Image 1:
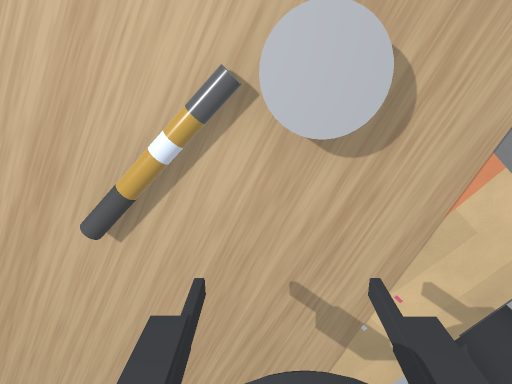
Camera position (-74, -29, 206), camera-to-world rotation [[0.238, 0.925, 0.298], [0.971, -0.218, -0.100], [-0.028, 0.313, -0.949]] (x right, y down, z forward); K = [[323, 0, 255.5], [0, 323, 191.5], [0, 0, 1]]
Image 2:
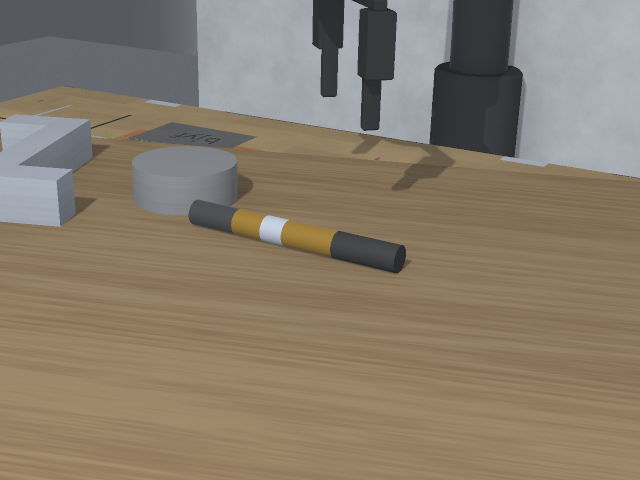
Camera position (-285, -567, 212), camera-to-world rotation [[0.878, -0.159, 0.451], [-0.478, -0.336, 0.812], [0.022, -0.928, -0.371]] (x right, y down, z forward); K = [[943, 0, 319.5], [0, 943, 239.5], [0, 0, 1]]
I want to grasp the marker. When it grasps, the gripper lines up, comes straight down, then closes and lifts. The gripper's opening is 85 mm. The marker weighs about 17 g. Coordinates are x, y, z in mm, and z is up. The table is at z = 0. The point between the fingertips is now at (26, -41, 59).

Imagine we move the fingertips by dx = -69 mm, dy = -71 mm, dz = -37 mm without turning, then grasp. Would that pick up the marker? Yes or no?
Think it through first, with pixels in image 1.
Open fingertips: (70, 173) and (211, 172)
Their height above the table: 22 mm
Way in: clear.
Between the pads: nothing. They close 6 mm short of it.
Answer: No
